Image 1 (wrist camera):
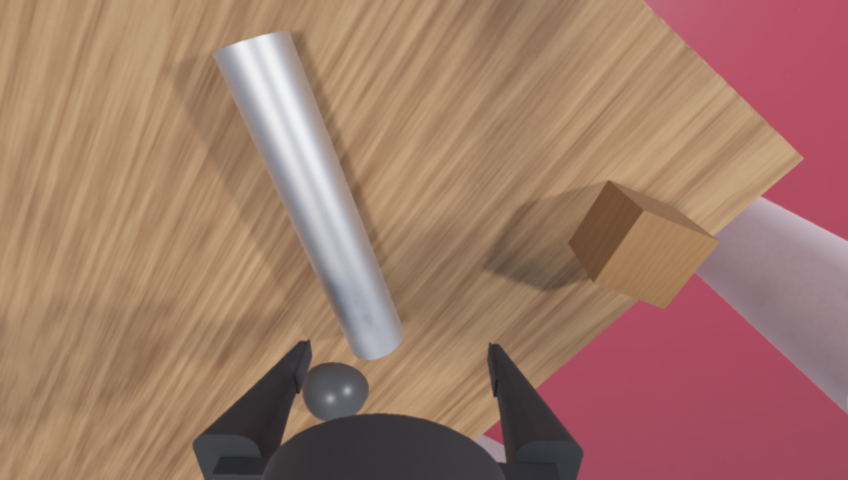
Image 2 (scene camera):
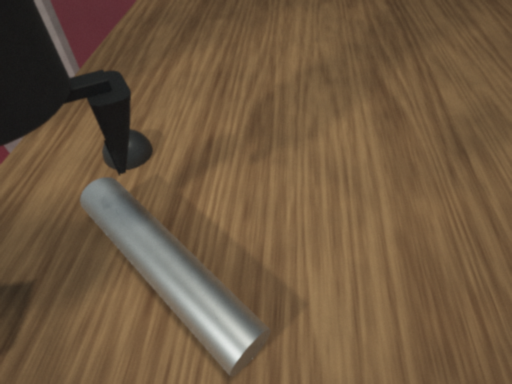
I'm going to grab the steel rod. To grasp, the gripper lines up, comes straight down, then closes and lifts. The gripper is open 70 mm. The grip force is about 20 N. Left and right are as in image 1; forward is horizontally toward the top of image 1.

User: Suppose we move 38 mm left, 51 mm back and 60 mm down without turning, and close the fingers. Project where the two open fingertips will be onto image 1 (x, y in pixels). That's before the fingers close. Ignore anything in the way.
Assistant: (283, 343) and (403, 345)

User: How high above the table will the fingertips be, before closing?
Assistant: 13 mm

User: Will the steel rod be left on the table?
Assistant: Yes.

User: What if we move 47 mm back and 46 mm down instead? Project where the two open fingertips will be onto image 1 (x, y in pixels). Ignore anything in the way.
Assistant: (343, 356) and (471, 358)

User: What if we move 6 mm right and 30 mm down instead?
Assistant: (341, 302) and (493, 305)
